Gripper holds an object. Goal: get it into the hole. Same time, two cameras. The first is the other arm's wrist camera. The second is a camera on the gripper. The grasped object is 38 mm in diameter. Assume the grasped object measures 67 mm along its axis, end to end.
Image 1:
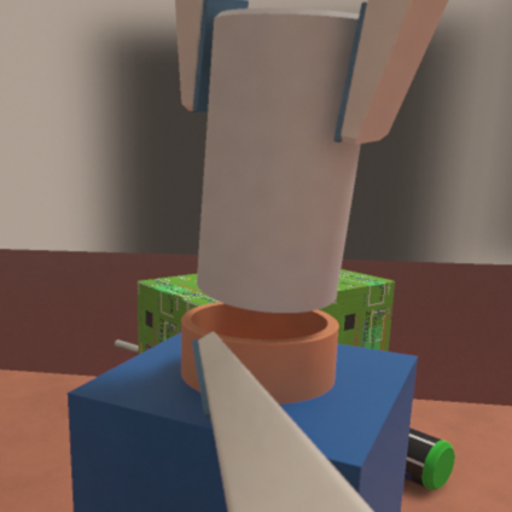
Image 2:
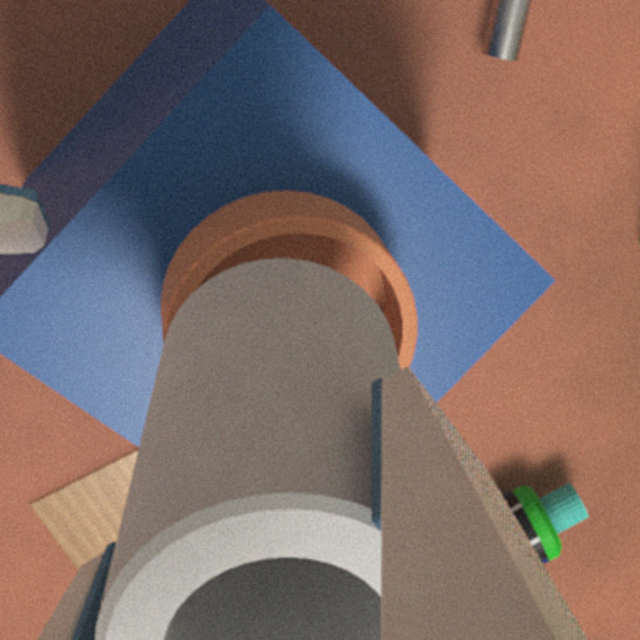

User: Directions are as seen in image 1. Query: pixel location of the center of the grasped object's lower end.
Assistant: [265, 286]
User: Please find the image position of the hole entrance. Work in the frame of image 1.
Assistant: [258, 318]
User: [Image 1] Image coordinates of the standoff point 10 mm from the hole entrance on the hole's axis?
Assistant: [259, 284]
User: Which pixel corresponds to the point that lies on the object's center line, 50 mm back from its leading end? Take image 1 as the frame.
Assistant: [287, 94]
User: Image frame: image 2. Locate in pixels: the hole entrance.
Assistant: [294, 339]
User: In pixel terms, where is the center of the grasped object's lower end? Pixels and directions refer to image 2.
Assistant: [280, 367]
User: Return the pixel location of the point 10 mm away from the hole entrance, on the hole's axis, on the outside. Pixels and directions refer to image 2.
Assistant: [303, 363]
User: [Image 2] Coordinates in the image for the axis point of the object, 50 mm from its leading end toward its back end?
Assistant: [281, 555]
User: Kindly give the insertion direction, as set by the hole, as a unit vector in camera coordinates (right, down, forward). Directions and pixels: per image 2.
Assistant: [-0.26, -0.33, 0.91]
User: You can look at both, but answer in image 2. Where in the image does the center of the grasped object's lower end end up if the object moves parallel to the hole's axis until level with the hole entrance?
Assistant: [273, 342]
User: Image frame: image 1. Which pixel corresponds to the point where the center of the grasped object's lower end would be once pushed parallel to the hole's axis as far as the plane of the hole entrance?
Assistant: [264, 322]
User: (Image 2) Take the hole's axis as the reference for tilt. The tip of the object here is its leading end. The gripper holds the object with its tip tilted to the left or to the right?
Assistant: The tip is tilted to the right.
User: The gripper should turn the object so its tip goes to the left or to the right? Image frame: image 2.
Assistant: So the tip goes to the left.
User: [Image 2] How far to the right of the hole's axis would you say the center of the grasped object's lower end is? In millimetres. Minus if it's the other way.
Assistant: -4
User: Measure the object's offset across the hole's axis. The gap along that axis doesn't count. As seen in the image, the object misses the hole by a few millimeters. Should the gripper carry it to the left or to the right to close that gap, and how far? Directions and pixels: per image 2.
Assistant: To the right, 4 mm
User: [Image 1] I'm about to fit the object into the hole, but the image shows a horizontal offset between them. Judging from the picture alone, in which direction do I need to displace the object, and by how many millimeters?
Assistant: Left, 2 mm.
